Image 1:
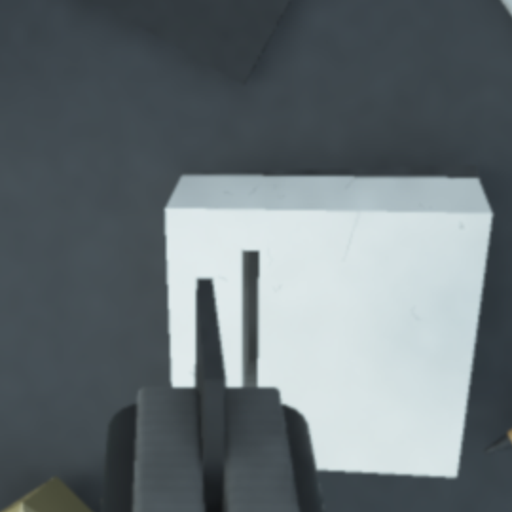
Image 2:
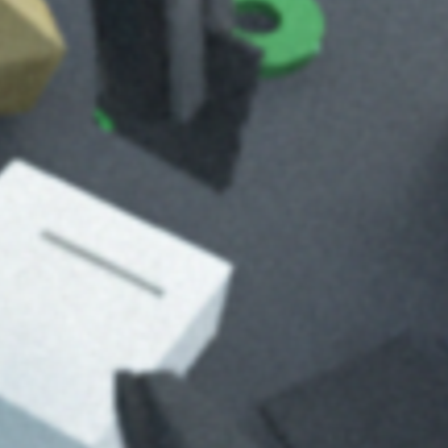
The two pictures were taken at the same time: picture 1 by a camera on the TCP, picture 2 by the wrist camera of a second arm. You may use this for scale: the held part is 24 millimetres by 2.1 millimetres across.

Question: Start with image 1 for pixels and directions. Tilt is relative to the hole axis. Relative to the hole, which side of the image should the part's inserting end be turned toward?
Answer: Right

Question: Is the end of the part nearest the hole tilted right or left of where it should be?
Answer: left

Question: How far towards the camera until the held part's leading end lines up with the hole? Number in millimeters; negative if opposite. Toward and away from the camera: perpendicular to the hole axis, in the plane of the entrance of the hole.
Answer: -4.5

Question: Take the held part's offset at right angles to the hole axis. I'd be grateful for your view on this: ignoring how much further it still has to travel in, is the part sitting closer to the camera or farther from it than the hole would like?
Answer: closer

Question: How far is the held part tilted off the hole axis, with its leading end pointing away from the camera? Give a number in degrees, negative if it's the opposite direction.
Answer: 6

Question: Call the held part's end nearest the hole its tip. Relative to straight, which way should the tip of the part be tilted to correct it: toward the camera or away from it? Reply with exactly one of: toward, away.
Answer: toward

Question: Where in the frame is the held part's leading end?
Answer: [202, 366]

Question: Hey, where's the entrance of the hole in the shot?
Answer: [250, 326]

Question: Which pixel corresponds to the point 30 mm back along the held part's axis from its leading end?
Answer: [212, 481]

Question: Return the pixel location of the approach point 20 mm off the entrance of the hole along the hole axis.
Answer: [237, 388]

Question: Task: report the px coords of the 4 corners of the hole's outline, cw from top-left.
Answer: [241, 249], [259, 250], [257, 396], [241, 395]

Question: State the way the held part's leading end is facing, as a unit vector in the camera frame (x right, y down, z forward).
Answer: [0.00, -0.43, 0.90]

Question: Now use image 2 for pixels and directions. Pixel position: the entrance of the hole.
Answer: [101, 263]

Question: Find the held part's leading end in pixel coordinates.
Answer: [161, 154]

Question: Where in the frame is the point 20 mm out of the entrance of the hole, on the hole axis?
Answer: [114, 175]

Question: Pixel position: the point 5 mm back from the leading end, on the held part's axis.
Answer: [164, 134]

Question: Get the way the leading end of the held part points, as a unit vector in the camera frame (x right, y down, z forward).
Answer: [-0.01, 0.49, 0.87]

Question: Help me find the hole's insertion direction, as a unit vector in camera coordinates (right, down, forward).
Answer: [-0.03, 0.63, 0.77]

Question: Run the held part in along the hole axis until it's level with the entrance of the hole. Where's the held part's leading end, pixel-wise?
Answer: [141, 263]

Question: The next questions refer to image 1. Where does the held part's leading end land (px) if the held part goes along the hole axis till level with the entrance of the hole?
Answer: [223, 292]

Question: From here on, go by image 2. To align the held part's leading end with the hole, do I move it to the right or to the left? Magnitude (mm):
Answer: left, 6.7 mm

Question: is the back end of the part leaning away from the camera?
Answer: no

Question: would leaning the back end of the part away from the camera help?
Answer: yes
